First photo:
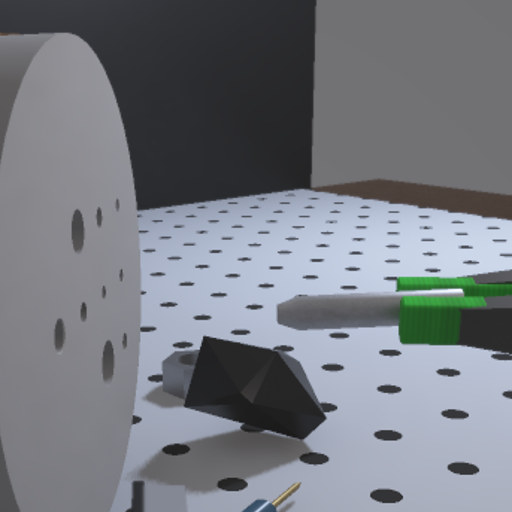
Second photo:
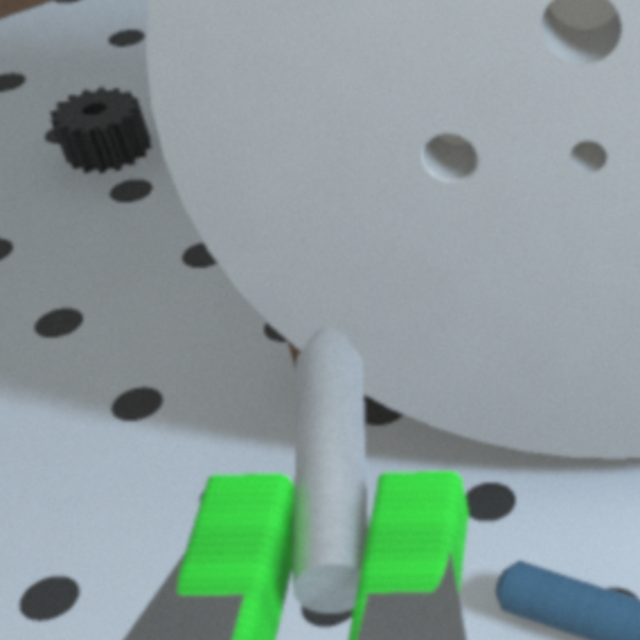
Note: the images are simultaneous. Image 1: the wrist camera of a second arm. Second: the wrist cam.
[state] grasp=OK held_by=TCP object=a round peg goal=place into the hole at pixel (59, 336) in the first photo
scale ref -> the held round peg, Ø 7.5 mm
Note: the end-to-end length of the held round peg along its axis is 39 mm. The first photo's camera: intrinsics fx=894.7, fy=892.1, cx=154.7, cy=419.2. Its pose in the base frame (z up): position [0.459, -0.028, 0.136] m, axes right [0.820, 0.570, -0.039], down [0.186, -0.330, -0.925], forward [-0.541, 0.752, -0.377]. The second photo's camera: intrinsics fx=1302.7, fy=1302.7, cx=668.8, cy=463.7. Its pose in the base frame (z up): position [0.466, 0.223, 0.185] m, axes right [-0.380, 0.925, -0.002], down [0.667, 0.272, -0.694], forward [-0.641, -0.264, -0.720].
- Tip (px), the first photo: [277, 314]
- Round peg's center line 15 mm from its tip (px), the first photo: [347, 311]
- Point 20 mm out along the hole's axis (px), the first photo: [141, 338]
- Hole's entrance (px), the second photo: [450, 158]
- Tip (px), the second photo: [329, 340]
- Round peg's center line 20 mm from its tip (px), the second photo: [330, 456]
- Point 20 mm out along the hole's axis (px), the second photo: [436, 236]
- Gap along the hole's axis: 52.5 mm
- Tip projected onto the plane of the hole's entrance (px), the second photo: [386, 108]
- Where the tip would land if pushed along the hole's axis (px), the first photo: [46, 310]

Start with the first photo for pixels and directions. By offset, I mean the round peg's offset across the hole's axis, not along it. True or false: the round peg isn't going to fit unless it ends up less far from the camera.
False

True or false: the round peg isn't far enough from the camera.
True

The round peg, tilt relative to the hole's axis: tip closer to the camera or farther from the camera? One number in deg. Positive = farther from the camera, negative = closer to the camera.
-9

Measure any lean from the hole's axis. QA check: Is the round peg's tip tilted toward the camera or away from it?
The tip is tilted 9° toward the camera.

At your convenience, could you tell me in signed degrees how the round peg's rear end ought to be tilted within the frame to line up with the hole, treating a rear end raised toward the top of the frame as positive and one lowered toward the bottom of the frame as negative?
-4°

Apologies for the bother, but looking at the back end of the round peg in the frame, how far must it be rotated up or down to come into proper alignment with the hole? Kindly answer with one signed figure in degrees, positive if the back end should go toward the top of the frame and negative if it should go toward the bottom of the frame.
-4°
